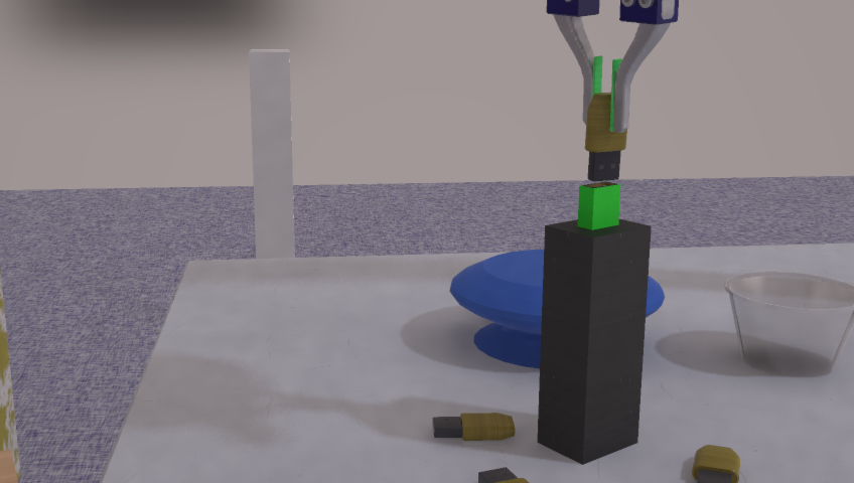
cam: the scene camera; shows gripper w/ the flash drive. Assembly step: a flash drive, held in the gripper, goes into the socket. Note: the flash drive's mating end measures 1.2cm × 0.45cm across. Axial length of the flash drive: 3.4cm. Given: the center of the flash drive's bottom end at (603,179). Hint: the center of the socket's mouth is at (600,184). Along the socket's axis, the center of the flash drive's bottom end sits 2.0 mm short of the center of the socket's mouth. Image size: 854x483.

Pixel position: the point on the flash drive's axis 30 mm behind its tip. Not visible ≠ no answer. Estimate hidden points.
(608,103)
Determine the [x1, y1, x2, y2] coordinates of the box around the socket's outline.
[584, 182, 615, 187]
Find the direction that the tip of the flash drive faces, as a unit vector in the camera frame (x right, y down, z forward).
[-0.02, 0.96, 0.30]
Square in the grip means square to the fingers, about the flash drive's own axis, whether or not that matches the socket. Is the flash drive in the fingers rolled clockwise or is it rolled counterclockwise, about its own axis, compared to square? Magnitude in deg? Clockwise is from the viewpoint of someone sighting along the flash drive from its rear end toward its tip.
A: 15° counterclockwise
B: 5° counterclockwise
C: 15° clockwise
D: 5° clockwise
C
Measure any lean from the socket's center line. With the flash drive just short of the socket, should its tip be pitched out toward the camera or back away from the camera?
Out toward the camera
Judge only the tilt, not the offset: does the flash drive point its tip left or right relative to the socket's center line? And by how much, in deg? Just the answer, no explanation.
Left, 1°
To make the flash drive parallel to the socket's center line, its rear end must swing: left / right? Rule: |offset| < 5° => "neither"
neither
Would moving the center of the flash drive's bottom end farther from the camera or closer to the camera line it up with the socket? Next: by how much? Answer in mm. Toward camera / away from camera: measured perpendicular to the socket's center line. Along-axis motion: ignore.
Hard to tell from this view: somewhere between 7 mm closer and 3 mm farther. I'd look again from closer, or from another side.
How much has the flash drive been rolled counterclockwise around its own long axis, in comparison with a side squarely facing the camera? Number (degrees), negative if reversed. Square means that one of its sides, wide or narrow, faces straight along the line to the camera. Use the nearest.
34
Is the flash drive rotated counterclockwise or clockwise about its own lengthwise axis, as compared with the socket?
Clockwise
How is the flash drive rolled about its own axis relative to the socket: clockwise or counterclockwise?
Clockwise
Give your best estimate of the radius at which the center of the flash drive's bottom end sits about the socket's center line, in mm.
2 mm
